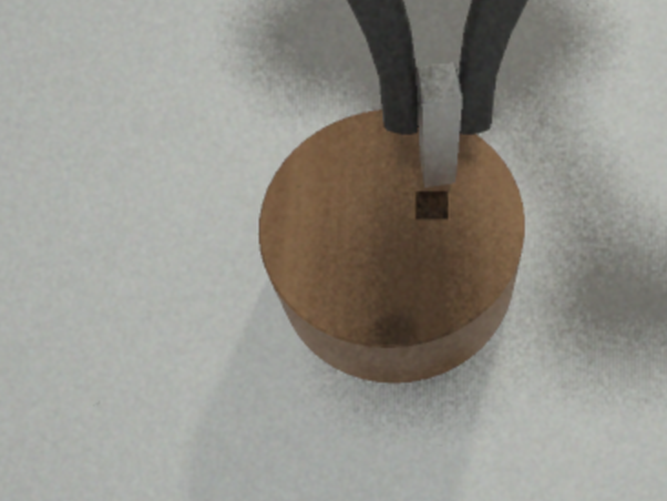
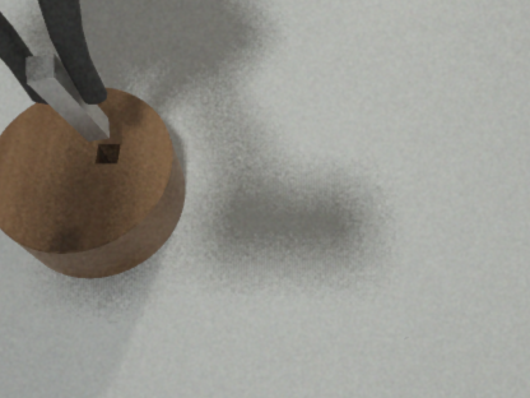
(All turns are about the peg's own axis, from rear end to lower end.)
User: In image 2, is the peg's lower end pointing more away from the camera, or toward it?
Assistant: away
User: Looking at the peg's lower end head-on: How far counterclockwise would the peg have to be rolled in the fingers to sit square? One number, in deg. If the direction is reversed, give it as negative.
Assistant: 9
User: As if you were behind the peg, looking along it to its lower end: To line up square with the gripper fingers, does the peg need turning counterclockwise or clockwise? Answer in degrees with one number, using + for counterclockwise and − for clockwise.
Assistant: -9
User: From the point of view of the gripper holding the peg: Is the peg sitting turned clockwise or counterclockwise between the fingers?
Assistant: counterclockwise
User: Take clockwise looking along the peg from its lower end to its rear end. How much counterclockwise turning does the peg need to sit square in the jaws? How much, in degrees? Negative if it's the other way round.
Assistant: 9
